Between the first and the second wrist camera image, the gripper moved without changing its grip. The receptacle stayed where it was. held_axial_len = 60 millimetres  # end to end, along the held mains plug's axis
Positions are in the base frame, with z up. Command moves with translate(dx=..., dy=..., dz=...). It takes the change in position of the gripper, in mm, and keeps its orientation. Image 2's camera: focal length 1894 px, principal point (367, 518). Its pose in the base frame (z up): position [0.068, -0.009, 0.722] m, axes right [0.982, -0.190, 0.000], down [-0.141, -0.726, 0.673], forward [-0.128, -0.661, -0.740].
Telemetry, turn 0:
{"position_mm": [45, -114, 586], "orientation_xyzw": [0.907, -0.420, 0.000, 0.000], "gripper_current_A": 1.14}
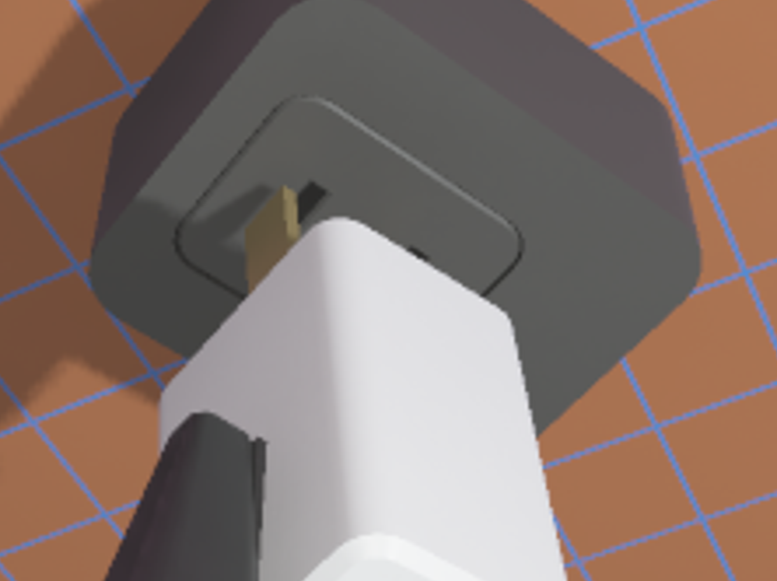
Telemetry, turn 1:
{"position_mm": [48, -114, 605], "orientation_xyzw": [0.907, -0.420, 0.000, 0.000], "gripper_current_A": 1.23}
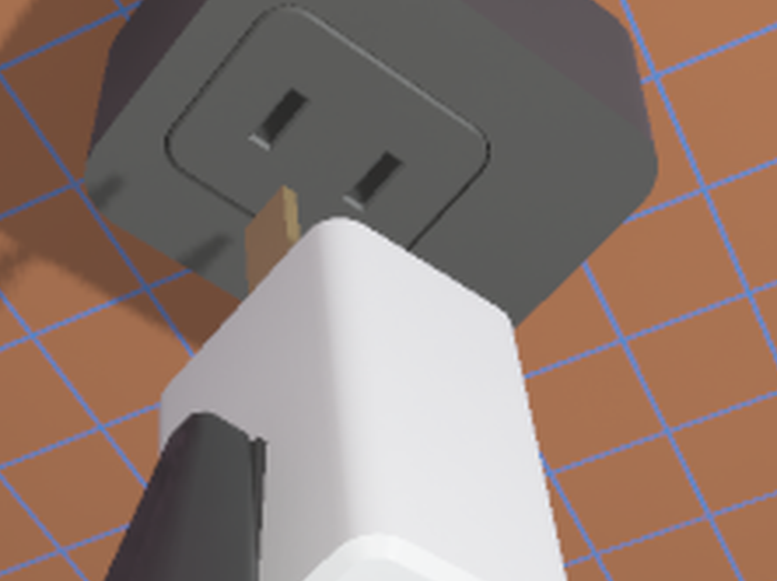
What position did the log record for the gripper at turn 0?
[45, -114, 586]
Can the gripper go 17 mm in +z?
translate(dx=0, dy=0, dz=17)
